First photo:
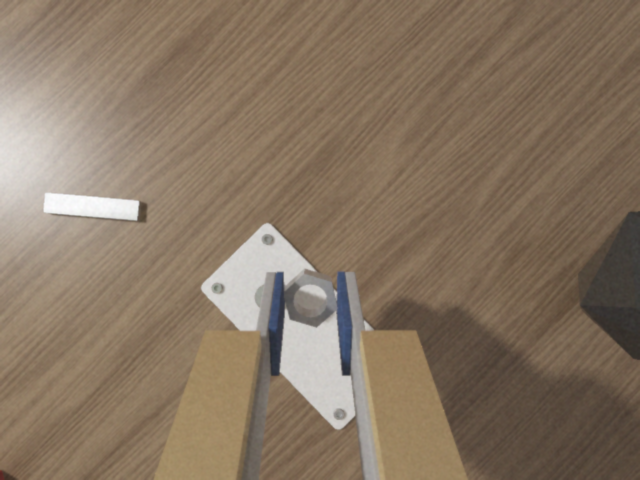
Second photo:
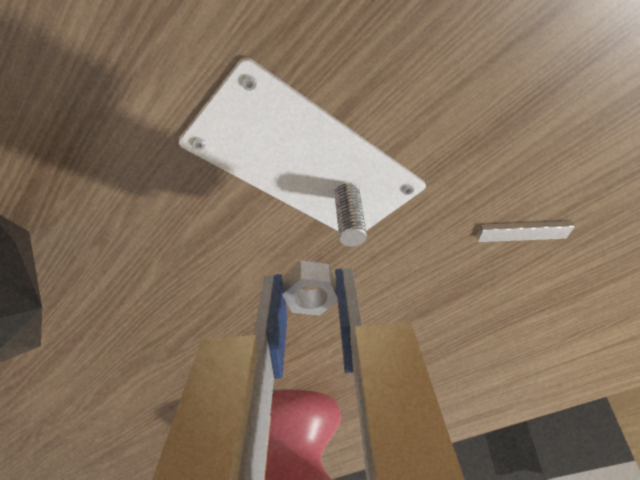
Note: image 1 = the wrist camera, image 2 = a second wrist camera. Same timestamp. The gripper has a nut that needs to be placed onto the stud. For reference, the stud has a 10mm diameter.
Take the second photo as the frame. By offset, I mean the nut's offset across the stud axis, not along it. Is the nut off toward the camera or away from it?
away
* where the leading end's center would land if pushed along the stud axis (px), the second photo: (307, 246)
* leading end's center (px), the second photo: (309, 279)
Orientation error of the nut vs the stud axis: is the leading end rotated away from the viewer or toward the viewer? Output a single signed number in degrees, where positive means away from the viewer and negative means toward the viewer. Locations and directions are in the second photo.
11
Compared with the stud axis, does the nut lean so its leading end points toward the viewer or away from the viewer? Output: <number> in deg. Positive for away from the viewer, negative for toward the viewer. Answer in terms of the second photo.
11
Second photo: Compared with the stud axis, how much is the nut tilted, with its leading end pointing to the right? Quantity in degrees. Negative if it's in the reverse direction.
0
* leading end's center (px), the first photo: (310, 293)
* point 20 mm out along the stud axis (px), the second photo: (359, 286)
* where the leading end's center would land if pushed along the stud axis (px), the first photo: (310, 291)
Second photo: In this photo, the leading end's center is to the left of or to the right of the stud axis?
left
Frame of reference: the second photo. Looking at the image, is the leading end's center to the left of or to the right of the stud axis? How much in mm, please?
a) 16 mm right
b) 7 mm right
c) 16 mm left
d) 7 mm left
c
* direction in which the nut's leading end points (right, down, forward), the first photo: [0.01, -0.16, 0.99]
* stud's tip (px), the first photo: (267, 297)
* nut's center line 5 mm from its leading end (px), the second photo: (310, 289)
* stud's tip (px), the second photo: (353, 238)
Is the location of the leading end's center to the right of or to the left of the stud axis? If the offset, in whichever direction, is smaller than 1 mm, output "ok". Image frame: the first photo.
right
